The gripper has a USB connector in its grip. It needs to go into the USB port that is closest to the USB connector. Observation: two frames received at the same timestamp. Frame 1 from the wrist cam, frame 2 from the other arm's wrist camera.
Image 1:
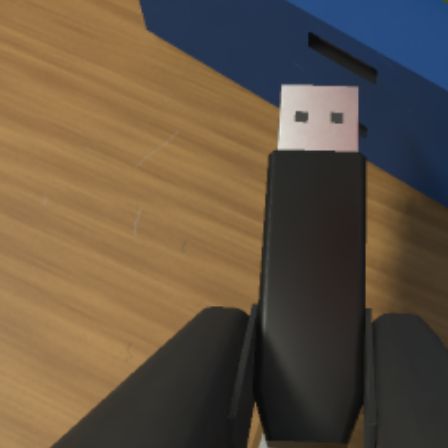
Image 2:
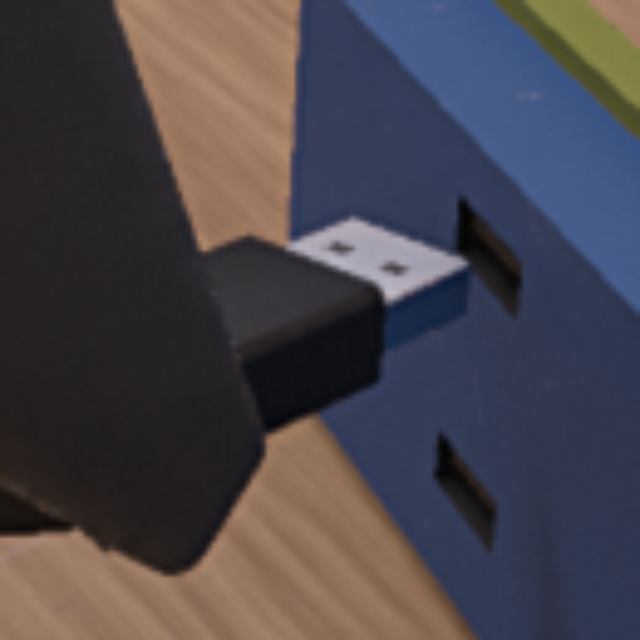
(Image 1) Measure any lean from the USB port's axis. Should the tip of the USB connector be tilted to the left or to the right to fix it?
The tip should be tilted to the right.
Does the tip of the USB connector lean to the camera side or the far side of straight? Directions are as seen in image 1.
It leans to the far side, by 11°.
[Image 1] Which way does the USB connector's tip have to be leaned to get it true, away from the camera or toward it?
Toward
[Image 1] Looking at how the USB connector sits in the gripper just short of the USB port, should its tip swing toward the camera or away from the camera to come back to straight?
Its tip should swing 11° toward the camera.
